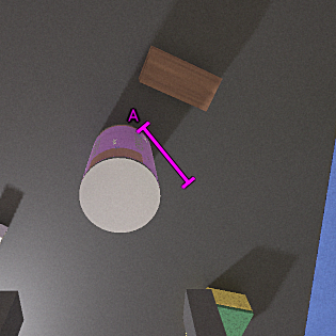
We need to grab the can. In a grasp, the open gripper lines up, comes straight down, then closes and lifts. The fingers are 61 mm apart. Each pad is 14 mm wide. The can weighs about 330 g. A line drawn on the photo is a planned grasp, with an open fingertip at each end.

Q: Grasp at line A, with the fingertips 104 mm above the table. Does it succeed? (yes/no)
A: no
